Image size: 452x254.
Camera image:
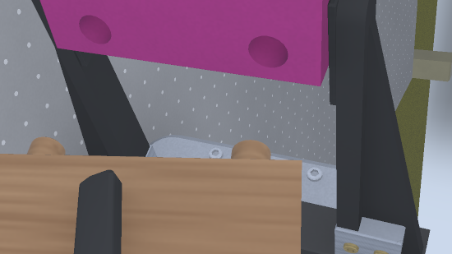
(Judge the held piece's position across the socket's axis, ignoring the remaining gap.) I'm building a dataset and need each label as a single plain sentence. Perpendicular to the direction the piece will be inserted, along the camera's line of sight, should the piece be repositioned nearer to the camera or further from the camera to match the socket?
It should be repositioned nearer to the camera.

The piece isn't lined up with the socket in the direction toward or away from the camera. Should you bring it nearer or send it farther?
Nearer

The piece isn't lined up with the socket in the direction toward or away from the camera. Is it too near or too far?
Too far

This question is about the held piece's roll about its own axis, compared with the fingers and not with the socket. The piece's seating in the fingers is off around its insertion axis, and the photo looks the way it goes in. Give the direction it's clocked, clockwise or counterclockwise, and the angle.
clockwise, 17°

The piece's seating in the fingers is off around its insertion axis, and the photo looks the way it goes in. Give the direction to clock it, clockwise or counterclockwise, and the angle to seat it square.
counterclockwise, 17°

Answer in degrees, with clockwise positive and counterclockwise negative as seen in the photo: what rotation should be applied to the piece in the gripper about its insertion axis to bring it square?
-17°

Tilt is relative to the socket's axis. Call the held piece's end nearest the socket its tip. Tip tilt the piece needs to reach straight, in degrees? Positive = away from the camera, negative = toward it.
-9°

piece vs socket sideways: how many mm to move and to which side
5.2 mm, left

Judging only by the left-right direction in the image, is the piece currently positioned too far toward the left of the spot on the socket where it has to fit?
No

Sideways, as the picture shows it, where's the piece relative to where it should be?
Too far right

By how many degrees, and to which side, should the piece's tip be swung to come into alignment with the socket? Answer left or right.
11 degrees, right
